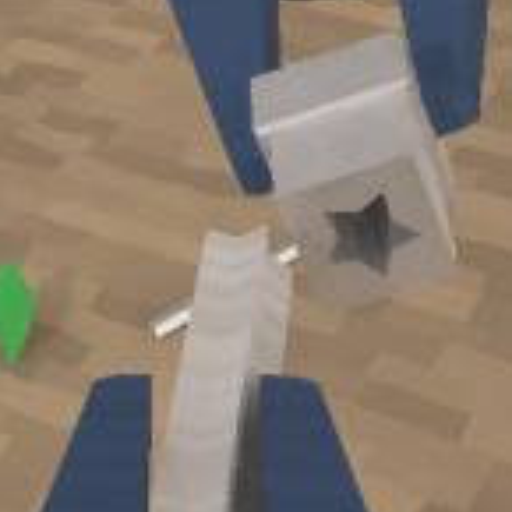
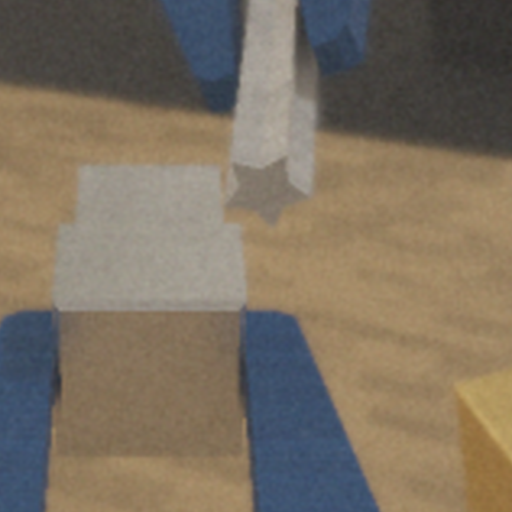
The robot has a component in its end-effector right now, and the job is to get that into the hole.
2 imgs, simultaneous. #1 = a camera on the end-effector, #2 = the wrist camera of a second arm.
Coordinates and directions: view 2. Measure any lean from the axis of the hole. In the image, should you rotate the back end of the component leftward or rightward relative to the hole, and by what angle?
Leftward, 7°
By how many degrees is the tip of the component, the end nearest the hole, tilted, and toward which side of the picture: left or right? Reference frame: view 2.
7° to the left
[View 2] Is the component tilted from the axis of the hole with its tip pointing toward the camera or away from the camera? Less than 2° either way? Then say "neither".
neither
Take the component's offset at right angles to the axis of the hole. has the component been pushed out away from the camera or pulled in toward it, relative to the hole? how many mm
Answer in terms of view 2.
pulled in toward the camera, 2 mm
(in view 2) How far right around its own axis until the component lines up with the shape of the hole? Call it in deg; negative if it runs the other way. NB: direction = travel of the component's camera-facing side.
12
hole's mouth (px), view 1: [367, 236]
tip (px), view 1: [243, 261]
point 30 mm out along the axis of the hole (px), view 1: [396, 439]
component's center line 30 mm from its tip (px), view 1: [207, 478]
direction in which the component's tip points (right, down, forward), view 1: [0.13, -0.40, 0.91]
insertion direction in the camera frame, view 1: [0.02, -0.37, 0.93]
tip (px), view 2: [265, 191]
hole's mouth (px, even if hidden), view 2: [149, 225]
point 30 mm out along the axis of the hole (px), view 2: [149, 79]
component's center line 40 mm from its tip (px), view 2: [280, 11]
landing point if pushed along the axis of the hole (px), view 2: [266, 202]
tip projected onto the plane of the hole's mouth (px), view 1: [243, 249]
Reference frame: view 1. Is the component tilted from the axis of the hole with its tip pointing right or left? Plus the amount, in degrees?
right, 7°
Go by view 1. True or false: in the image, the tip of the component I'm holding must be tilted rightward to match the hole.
False
